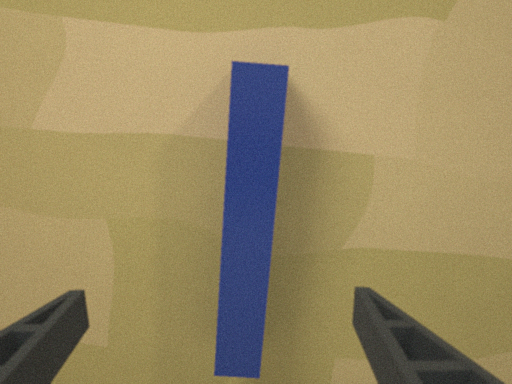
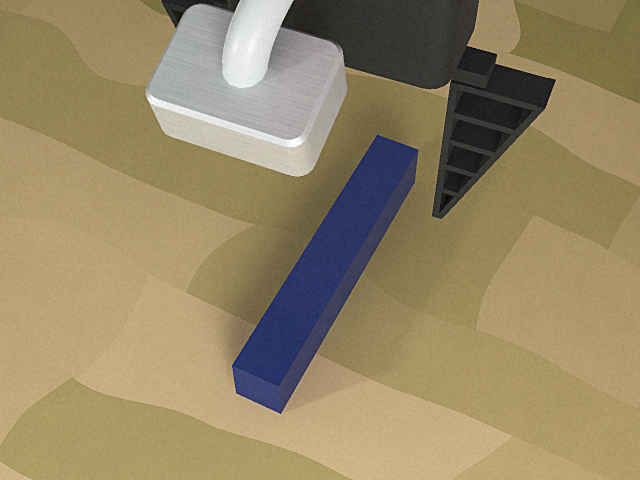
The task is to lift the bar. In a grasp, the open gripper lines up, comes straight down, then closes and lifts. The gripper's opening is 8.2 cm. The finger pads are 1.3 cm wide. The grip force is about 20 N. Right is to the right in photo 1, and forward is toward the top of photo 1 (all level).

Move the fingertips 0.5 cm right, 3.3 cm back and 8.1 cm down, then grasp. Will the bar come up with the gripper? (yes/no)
yes

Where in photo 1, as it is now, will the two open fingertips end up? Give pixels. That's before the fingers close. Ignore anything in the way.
(168, 276) and (318, 275)
